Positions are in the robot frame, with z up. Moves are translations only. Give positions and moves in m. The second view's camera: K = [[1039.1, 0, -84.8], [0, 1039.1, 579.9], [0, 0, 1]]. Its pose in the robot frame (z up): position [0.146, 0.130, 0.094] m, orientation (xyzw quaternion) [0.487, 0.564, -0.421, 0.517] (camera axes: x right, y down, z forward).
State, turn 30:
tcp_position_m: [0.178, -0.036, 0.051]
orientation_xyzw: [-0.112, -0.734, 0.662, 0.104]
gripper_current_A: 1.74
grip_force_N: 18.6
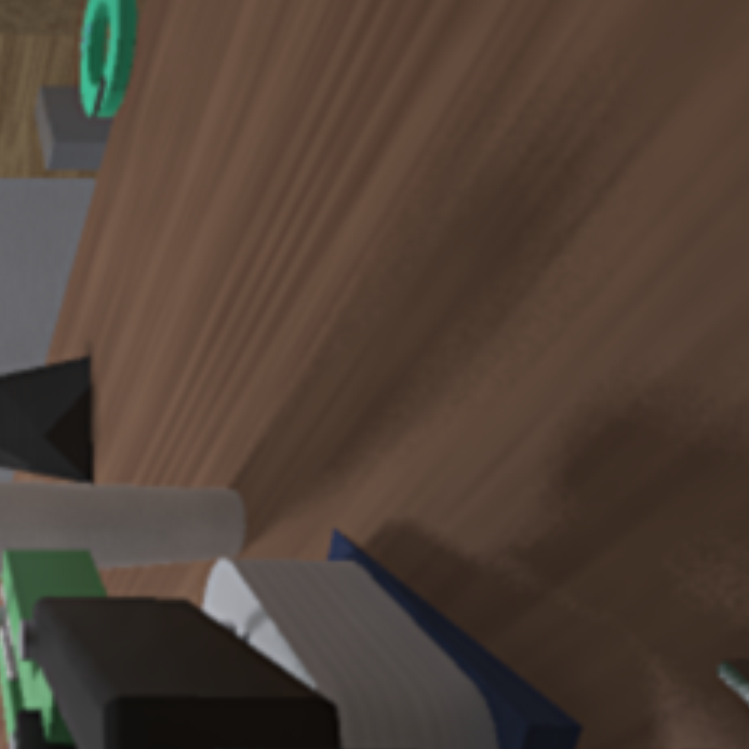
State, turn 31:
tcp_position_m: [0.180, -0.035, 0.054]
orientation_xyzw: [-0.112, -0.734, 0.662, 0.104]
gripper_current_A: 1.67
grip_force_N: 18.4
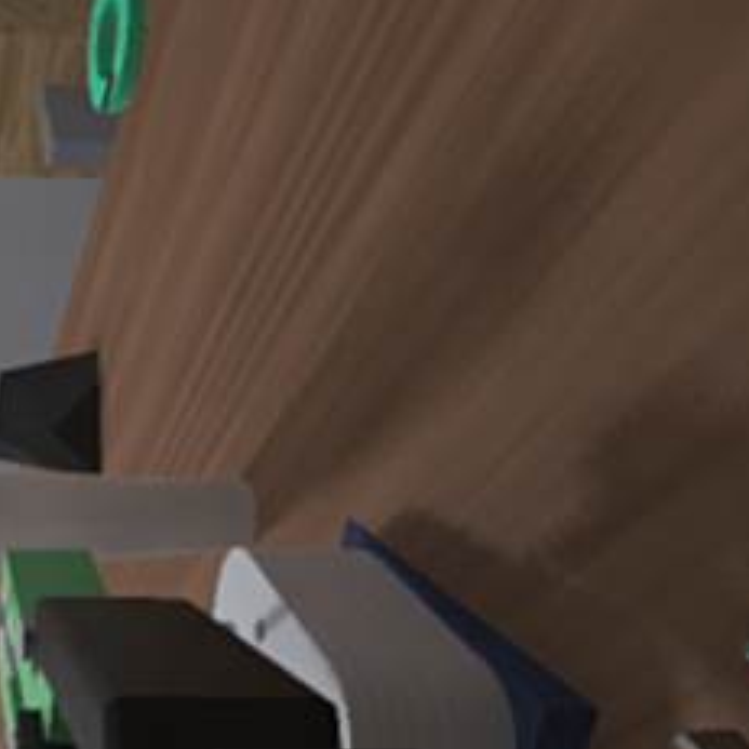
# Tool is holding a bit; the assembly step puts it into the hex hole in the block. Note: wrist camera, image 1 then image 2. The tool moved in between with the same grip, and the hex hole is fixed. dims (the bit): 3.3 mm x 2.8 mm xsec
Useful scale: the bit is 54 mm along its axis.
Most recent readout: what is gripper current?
1.67 A
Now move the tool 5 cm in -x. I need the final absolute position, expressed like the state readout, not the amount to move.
[0.130, -0.035, 0.054]
